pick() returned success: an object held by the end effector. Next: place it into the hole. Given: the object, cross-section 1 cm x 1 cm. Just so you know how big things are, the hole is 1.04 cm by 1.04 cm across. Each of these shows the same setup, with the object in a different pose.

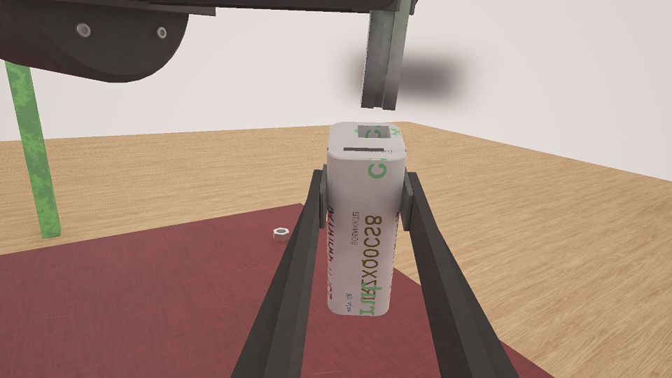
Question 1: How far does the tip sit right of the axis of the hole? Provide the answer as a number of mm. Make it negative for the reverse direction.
0
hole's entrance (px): (373,131)

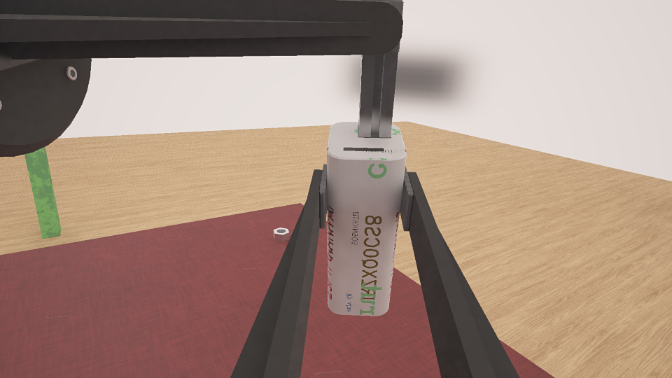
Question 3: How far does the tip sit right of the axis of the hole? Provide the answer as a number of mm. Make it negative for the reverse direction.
0
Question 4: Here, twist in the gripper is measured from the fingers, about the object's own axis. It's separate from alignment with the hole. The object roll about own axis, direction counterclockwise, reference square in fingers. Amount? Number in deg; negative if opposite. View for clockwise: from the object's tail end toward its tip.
0
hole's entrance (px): (373,131)
